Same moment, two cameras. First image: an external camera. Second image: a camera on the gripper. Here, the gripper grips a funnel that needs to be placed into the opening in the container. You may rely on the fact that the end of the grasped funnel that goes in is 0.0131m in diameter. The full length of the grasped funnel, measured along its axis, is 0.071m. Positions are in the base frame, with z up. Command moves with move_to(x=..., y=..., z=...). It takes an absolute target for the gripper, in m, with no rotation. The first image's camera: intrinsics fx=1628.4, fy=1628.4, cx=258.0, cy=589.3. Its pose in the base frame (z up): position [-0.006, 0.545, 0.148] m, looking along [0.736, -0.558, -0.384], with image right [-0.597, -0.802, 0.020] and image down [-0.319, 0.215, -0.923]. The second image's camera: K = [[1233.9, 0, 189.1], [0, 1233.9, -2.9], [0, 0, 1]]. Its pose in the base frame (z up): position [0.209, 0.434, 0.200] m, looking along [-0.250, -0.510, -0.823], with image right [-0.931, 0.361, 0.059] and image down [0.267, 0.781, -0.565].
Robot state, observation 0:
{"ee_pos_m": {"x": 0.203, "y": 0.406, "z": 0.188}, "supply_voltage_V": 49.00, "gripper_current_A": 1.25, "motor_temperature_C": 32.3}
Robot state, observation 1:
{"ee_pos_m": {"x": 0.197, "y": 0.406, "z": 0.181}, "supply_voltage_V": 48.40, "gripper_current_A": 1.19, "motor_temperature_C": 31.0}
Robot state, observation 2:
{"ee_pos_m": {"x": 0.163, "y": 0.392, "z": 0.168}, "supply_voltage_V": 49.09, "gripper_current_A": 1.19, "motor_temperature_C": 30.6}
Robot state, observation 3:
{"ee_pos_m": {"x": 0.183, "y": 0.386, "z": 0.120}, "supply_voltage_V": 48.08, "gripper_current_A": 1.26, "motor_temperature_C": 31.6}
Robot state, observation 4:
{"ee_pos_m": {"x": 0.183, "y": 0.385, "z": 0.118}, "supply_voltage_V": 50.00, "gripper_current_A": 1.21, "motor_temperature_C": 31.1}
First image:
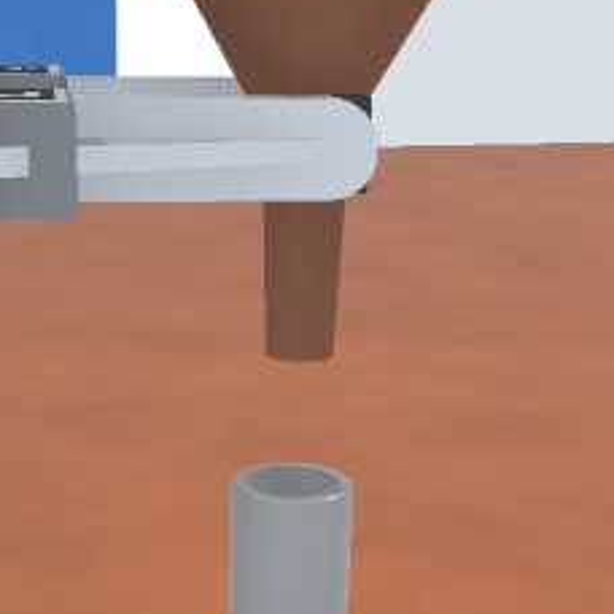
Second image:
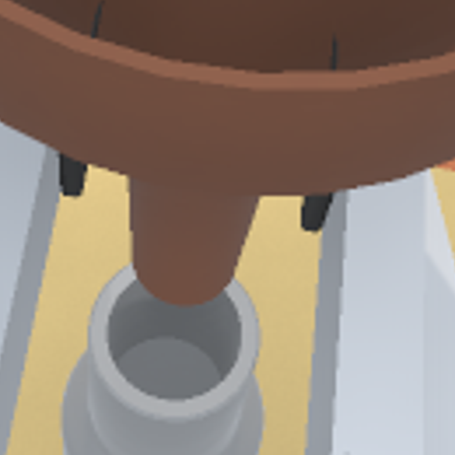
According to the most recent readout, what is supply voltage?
50.00 V
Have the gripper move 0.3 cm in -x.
move_to(x=0.180, y=0.385, z=0.118)
